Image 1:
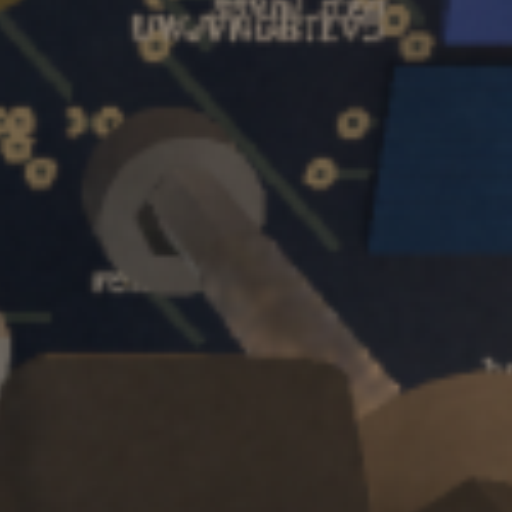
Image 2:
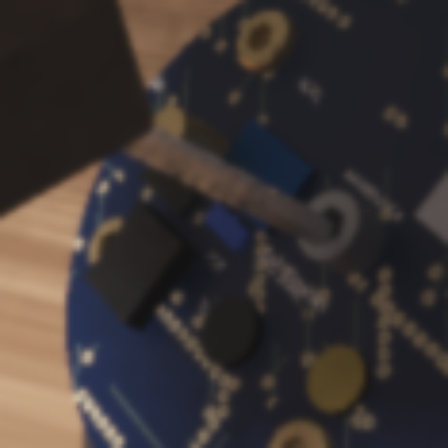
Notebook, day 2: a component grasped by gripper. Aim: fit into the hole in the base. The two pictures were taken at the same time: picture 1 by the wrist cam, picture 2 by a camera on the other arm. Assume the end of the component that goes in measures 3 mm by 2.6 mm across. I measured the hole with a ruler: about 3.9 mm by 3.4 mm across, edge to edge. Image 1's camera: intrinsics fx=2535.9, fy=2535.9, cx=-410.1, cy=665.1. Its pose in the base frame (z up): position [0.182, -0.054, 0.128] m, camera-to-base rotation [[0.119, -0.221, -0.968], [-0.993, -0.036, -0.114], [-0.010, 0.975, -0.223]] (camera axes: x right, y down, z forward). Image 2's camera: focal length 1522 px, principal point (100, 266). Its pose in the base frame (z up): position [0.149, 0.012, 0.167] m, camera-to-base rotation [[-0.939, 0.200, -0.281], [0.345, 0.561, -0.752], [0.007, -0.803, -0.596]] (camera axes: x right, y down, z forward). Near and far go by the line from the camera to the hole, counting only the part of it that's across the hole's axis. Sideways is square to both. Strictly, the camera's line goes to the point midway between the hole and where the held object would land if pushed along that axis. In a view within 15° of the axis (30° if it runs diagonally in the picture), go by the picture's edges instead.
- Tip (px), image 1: (184, 199)
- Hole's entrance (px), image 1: (182, 217)
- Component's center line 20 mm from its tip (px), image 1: (308, 356)
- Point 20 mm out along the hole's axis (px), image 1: (296, 396)
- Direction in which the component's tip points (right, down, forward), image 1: [0.01, -0.43, 0.90]
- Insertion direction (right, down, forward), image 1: [0.01, -0.46, 0.89]
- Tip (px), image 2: (321, 231)
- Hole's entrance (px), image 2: (327, 225)
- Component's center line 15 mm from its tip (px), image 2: (216, 178)
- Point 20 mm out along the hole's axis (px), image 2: (190, 145)
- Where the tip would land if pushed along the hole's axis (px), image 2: (322, 232)
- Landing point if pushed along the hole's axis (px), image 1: (183, 197)
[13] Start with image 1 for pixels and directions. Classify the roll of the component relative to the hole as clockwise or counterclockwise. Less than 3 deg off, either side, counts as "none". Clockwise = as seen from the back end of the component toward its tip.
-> none
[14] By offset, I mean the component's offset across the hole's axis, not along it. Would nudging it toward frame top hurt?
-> Yes
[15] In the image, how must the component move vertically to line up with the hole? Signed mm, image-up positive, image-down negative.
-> -0.8 mm
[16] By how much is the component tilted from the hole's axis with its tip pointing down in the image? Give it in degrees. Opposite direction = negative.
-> 2
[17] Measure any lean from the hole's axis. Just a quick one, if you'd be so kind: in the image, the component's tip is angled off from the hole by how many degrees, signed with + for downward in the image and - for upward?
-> +2°
